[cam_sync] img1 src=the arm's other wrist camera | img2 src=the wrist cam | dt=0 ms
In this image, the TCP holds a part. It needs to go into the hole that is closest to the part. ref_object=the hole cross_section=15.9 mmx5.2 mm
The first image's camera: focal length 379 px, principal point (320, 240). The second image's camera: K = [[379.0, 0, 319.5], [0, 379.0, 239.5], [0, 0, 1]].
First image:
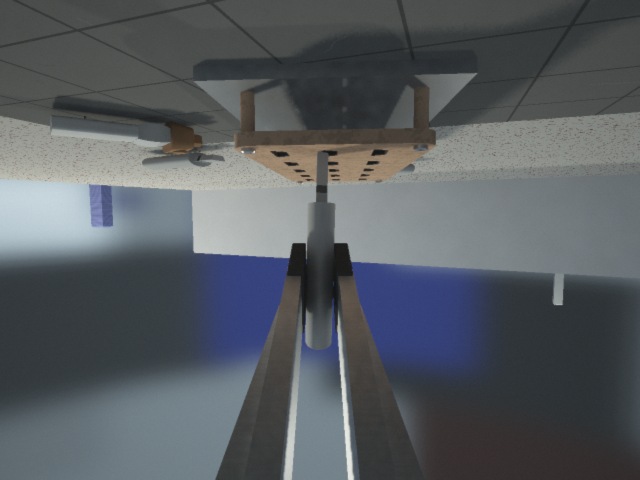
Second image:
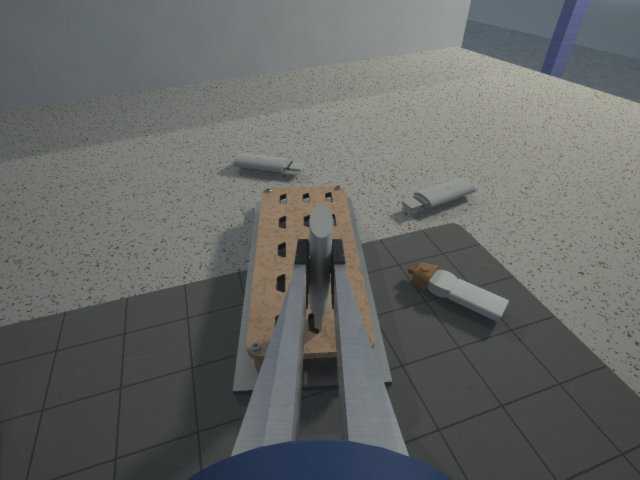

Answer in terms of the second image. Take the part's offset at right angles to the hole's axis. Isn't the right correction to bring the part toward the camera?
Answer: Yes
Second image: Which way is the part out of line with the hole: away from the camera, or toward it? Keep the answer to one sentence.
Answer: It is out of line away from the camera.
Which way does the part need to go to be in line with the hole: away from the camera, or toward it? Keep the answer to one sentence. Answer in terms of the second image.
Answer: It needs to go toward the camera.
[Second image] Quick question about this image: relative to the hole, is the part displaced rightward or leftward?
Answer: It's displaced rightward.
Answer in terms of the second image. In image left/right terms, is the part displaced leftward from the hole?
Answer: No
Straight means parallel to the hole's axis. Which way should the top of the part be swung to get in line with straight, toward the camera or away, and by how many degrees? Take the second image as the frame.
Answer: Away from the camera, 2.1°
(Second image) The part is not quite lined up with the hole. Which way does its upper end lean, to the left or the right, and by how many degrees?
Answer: To the right, 1.6°
